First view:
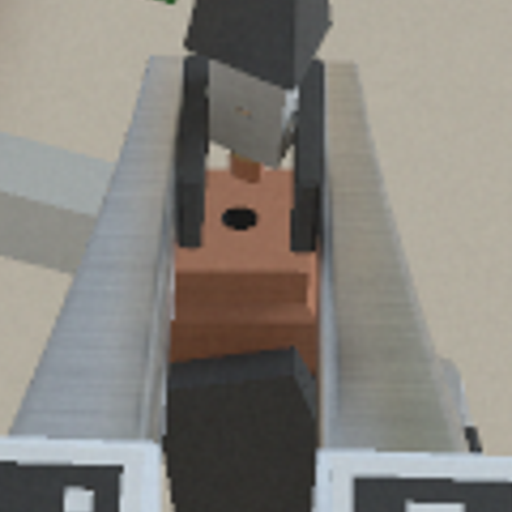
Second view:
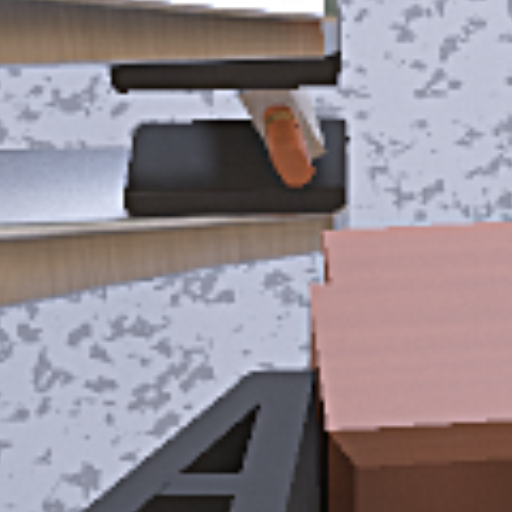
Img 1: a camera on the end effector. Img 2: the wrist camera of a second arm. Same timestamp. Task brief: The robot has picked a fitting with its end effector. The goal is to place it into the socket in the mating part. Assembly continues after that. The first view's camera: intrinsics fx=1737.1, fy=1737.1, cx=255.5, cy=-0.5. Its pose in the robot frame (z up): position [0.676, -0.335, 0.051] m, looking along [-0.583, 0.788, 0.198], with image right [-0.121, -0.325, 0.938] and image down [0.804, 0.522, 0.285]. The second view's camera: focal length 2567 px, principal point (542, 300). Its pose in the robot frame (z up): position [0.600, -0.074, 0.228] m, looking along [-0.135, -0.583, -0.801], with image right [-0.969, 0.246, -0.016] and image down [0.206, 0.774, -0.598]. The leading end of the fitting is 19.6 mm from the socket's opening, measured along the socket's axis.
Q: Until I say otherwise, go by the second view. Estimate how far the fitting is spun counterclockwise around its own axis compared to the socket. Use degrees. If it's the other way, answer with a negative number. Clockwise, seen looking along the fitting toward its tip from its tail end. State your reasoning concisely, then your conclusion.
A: Across its tip, its midline runs from (278, 173) to (307, 159)
Matched to the socket, that would run from (276, 167) to (309, 164)
So it's rolled about 25° clockwise
Answer: -25
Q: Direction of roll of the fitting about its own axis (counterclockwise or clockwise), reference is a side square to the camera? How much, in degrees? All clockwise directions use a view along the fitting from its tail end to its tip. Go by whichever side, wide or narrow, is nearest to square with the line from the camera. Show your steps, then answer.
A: Across its tip, its midline runs from (278, 173) to (307, 159)
Square to the camera, that would run from (277, 170) to (308, 162)
So it's rolled about 14° clockwise
Answer: clockwise, 14°
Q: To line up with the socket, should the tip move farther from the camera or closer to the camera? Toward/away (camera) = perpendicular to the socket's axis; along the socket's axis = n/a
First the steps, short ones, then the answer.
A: The second view: tip at (293, 166), socket at (428, 321)
The first view: tip at (246, 171), socket at (239, 218)
Let g be the gap along the axis, d the offset away from the second view's camera, and s the offset to the right in the second view
s ≈ -7.3 mm
In the second view it looks 12.6 mm out along the axis: 0.58 g - 0.81 d - 0.03 s = 12.6
In the first view it looks 0.4 mm across the axis (right is positive): -1.0 d + 0.09 s = 0.4
Solving: g = 19.9 mm, d = -1.1 mm
Answer: farther
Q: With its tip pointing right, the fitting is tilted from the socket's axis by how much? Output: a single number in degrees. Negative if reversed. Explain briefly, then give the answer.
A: Tip at (293, 166)
10 mm back along its center line: (273, 93)
If it were straight, that would be at (283, 95)
The difference has a component of 9.3 px left
At about 13.64 px/mm, that's 9.3 / 13.64 = 0.7 mm
Its tail end leans asin(0.7 / 10) = 4° that way, so its tip points right
Answer: 4
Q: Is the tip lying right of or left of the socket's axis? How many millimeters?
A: left, 7.3 mm
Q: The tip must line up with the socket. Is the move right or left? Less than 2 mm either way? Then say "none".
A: right
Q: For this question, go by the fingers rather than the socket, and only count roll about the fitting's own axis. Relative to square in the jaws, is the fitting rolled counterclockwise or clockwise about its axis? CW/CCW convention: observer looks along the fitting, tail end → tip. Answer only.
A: clockwise
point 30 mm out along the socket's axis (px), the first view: (246, 46)
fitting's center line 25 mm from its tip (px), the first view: (258, 23)
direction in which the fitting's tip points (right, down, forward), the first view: [-0.05, 0.59, 0.80]
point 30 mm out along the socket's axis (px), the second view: (383, 89)
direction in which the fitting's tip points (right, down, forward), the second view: [0.22, 0.58, -0.79]
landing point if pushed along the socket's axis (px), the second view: (313, 325)
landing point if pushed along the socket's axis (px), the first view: (241, 276)
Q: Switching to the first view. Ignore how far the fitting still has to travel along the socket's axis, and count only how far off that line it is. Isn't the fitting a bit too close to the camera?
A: Yes
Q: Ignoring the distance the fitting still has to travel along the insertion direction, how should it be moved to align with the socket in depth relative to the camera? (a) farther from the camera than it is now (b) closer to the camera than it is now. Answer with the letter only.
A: a
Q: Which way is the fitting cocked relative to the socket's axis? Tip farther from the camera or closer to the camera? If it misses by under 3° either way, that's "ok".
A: farther
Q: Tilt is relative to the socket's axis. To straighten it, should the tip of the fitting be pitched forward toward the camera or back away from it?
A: The tip should be pitched forward toward the camera.
